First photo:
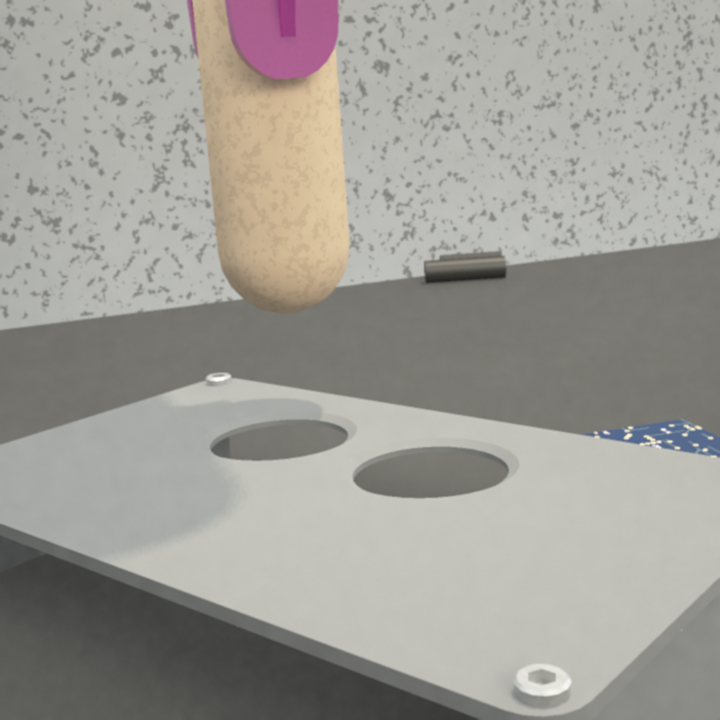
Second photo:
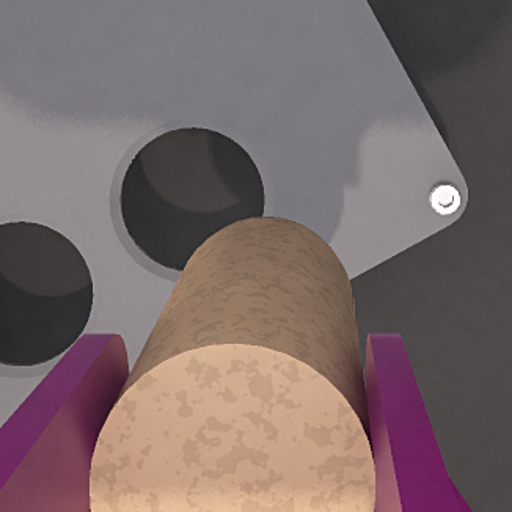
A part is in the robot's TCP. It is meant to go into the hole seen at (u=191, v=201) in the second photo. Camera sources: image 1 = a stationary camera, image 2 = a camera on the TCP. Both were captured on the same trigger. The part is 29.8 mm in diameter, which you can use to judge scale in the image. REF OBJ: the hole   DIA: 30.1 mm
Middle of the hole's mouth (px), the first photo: (278, 434)
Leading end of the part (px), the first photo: (289, 310)
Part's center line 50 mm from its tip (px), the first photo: (270, 86)
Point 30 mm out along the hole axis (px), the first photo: (266, 298)
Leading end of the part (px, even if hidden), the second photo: (269, 282)
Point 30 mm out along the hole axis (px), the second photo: (167, 237)
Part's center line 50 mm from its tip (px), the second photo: (247, 400)
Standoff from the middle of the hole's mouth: 23.4 mm
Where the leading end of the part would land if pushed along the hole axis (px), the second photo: (274, 248)
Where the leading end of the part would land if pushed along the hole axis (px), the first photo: (297, 408)

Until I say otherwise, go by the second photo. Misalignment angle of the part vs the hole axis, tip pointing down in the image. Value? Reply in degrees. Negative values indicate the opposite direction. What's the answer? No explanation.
0.0

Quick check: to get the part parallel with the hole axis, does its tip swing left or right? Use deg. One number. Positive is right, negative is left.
0.0

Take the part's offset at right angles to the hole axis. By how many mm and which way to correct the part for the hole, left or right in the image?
17.2 mm left

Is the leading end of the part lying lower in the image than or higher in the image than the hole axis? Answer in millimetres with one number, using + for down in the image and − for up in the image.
+9.8

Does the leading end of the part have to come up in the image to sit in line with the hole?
Yes

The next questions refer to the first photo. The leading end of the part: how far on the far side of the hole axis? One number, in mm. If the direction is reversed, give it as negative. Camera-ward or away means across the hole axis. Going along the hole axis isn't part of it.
+19.3

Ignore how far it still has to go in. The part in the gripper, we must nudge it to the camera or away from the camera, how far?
To the camera, 19.3 mm.
